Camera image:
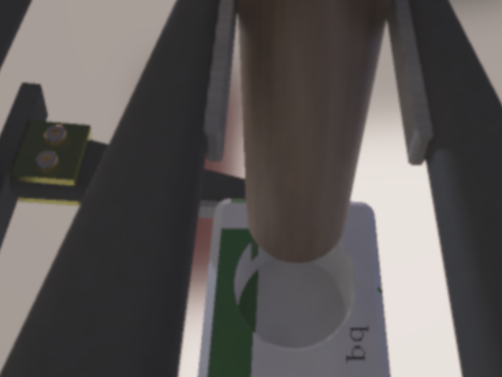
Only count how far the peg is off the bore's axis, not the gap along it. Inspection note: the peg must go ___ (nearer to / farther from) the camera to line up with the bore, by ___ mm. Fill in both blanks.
Nearer to, 7.0 mm
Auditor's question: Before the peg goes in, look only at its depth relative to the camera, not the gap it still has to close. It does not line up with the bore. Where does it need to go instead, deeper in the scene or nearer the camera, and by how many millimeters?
Nearer the camera, 7.0 mm
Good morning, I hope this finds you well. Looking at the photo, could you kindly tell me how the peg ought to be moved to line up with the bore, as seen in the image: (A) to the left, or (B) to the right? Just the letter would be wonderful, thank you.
B
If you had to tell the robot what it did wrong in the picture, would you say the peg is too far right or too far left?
I'd say it's too far left.
